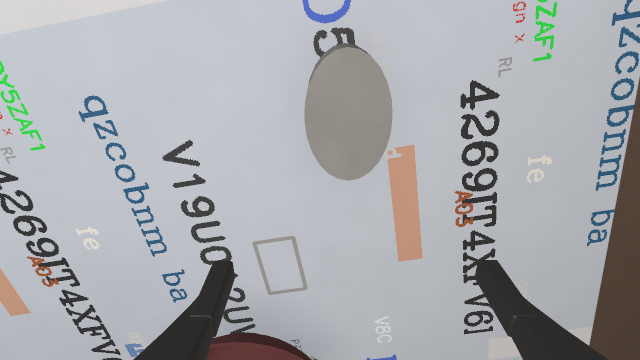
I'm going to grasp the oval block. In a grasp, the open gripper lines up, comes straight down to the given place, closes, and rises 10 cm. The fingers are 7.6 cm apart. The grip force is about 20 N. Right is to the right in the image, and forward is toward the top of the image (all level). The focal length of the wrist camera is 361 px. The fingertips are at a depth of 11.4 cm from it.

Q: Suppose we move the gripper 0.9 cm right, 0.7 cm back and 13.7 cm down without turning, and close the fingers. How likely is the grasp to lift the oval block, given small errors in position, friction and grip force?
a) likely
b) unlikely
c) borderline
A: c

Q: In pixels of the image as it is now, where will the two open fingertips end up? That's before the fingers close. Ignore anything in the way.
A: (293, 145) and (407, 144)

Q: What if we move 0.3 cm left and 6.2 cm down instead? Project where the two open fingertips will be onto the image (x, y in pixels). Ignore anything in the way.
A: (257, 184) and (418, 183)

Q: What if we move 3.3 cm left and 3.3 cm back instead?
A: (151, 343) and (366, 342)

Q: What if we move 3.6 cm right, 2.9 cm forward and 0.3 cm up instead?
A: (352, 193) and (630, 191)

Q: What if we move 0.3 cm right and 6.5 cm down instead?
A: (271, 182) and (430, 181)

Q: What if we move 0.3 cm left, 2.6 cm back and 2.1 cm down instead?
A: (244, 288) and (435, 287)

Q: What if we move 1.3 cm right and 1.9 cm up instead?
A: (266, 316) and (551, 315)

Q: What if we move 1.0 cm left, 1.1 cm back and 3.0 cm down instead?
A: (228, 243) and (417, 242)
